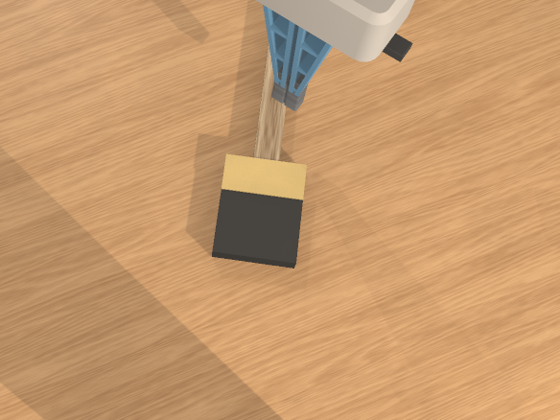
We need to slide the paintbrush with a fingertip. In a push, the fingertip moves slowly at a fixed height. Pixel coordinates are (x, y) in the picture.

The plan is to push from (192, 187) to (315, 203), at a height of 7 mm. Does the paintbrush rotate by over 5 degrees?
Yes.
